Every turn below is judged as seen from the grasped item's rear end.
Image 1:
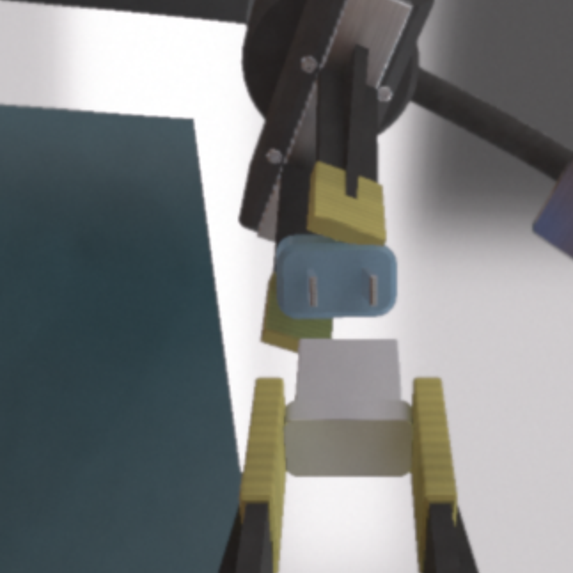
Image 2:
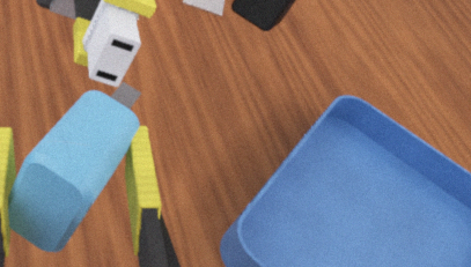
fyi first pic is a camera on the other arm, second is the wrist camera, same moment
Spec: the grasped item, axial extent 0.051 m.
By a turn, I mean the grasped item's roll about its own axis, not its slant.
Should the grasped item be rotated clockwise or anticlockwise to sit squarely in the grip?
Anticlockwise
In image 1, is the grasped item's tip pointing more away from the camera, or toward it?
Toward
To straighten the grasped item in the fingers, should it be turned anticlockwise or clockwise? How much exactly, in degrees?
22.3° anticlockwise
